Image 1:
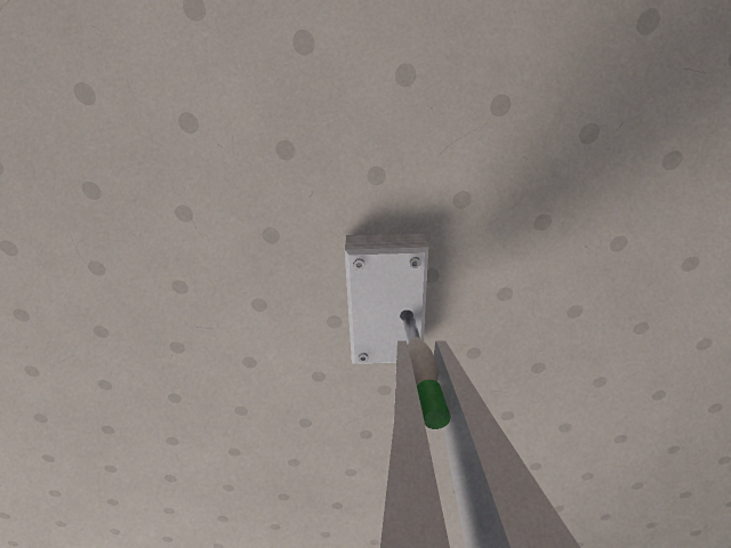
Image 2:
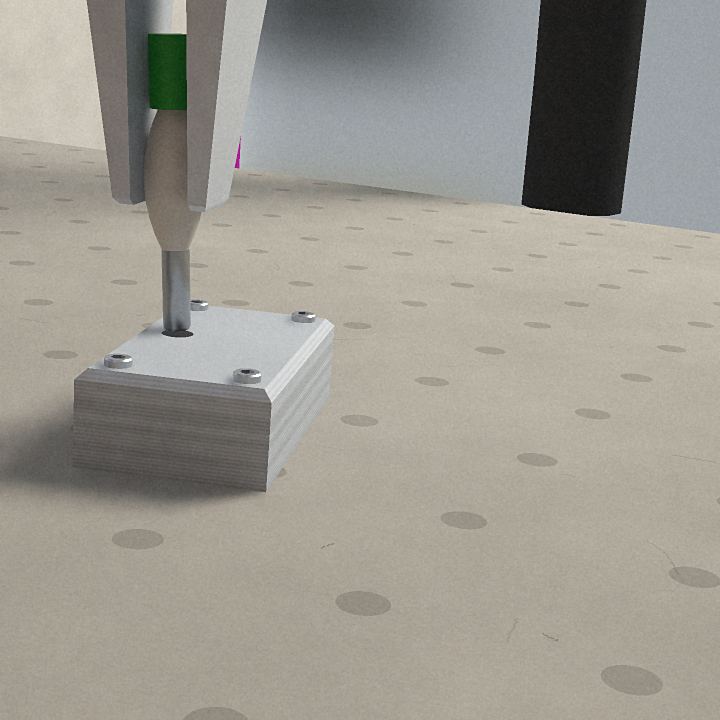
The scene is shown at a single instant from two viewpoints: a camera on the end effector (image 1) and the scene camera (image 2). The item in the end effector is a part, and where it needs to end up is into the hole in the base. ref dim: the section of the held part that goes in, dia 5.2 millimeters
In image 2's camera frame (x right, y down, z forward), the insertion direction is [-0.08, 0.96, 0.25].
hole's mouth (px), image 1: [406, 315]
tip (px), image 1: [408, 321]
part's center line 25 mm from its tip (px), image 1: [419, 358]
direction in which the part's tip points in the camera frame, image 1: [-0.05, -0.43, 0.90]
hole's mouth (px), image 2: [177, 333]
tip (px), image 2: [177, 328]
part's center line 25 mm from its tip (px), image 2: [174, 195]
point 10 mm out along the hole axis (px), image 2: [179, 280]
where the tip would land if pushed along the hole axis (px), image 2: [177, 329]
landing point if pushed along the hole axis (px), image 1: [408, 321]

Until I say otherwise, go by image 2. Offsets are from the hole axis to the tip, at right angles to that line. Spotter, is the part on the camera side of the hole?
No

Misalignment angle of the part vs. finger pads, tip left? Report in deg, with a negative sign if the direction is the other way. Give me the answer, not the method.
-3

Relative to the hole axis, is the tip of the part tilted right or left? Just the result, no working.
right

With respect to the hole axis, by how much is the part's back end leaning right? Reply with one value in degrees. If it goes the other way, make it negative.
-3

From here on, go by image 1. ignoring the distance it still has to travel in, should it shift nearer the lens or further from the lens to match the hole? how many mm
nearer the lens, 2.9 mm
